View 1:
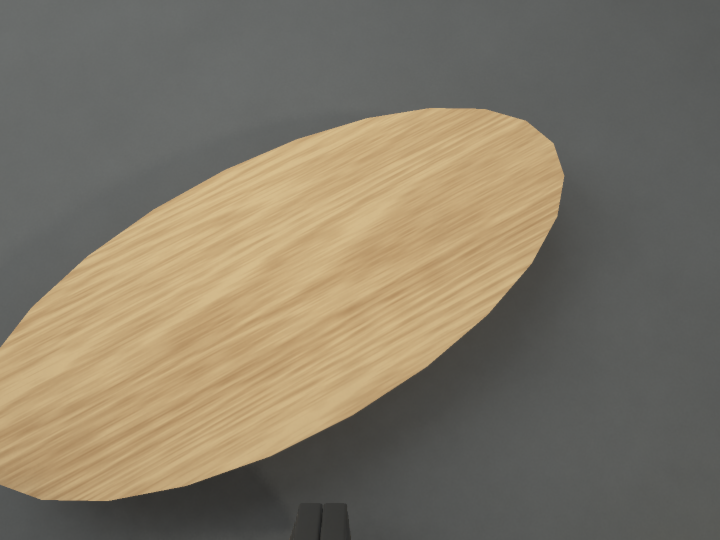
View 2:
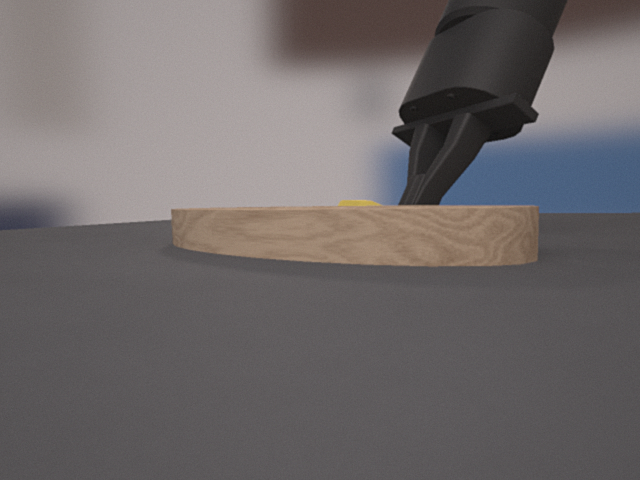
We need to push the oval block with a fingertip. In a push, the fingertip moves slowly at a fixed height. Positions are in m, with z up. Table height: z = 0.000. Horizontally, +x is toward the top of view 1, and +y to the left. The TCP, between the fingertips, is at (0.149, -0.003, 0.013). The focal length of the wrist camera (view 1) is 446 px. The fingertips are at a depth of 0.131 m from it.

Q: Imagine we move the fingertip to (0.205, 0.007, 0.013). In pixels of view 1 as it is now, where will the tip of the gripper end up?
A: (297, 334)

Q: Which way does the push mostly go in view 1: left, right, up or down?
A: up

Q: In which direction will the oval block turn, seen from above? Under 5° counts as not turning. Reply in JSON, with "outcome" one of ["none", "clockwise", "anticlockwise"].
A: {"outcome": "none"}
